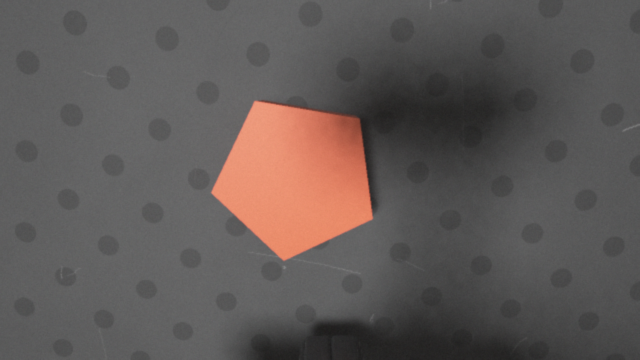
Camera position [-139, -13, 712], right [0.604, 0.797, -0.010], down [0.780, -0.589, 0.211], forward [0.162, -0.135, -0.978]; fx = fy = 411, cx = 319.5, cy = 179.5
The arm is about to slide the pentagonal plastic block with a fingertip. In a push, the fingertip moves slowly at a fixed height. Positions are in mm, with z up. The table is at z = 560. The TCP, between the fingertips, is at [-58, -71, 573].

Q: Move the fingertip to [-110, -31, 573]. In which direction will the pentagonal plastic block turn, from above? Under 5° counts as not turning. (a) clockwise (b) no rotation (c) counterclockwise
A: c
